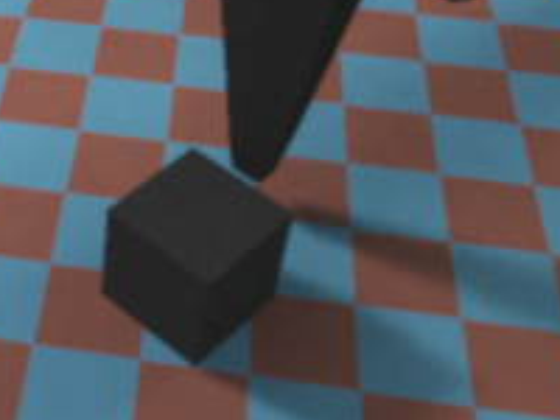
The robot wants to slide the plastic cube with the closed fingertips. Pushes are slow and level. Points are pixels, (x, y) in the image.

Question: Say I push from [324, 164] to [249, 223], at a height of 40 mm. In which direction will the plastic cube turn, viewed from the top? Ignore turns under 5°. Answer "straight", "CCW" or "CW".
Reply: CW
